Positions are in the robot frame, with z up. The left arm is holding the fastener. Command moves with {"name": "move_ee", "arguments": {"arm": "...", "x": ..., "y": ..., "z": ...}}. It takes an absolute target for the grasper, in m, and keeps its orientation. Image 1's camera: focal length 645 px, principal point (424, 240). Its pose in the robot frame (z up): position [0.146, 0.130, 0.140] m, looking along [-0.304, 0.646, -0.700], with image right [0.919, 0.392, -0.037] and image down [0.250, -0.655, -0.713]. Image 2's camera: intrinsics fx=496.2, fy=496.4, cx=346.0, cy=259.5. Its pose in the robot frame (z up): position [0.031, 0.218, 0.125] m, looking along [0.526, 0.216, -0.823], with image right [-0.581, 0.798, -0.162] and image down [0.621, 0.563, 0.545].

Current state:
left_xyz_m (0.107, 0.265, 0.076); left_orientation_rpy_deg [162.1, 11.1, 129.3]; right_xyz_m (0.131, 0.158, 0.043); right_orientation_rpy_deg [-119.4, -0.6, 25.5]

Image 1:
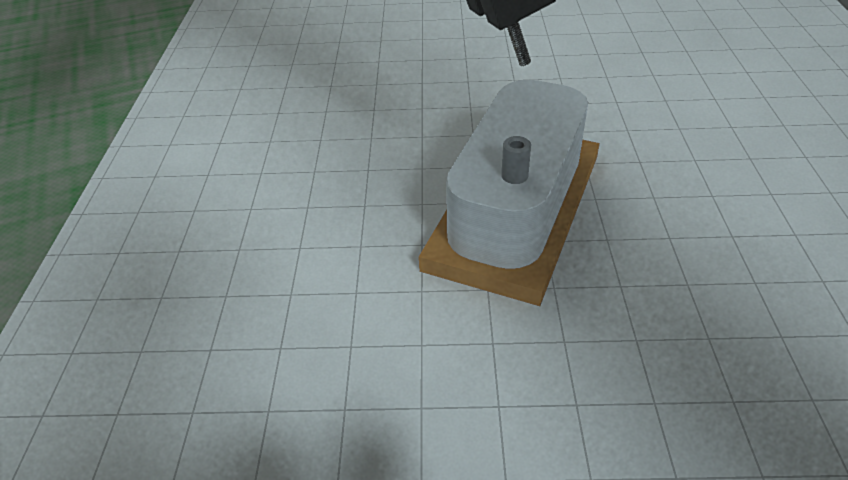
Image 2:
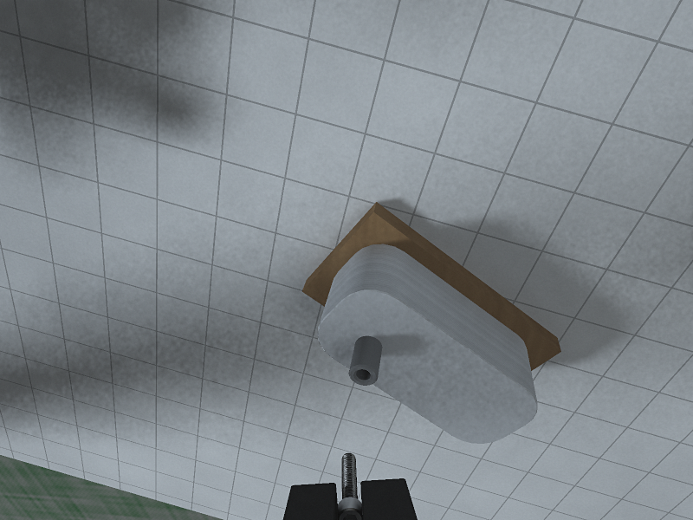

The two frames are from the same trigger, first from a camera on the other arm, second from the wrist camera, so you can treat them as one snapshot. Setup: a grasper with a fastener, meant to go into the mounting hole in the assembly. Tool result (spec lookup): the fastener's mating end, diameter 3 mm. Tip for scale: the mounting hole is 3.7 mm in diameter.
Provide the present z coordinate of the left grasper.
0.076
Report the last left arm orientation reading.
[162.1, 11.1, 129.3]
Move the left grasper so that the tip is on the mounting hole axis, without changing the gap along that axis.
{"name": "move_ee", "arguments": {"arm": "left", "x": 0.107, "y": 0.265, "z": 0.076}}
